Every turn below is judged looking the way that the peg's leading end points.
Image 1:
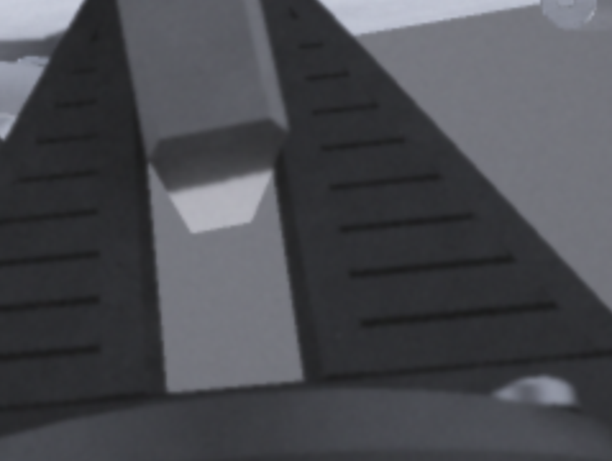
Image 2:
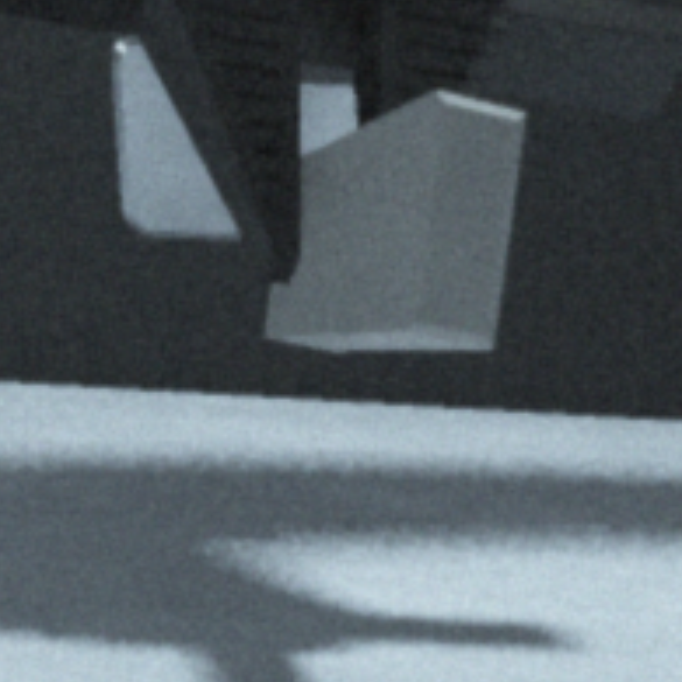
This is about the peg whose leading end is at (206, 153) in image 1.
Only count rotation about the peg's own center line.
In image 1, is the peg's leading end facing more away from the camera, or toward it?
away

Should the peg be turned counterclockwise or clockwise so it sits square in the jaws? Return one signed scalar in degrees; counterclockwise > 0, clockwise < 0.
-5
